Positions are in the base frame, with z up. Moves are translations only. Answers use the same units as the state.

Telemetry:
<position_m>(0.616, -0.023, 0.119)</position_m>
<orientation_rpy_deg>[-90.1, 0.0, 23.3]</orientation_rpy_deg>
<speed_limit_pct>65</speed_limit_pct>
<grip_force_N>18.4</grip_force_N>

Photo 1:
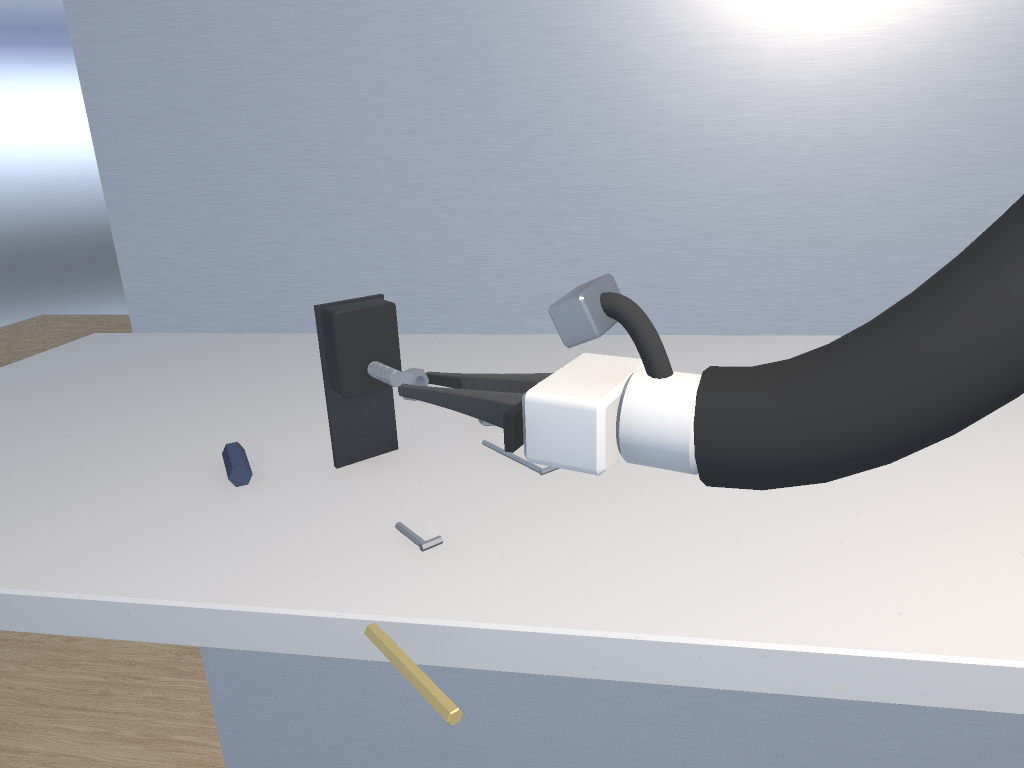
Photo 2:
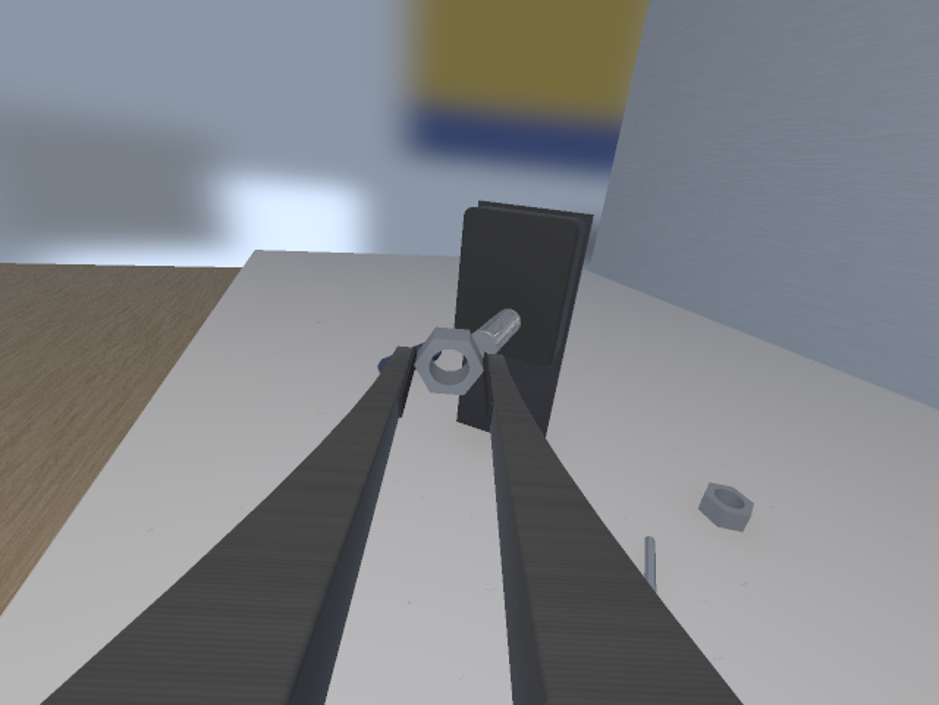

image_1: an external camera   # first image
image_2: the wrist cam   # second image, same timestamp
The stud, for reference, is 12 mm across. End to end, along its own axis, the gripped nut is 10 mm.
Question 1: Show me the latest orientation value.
[-90.1, 0.0, 23.3]
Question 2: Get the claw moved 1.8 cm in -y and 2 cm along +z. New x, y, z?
(0.616, -0.041, 0.139)
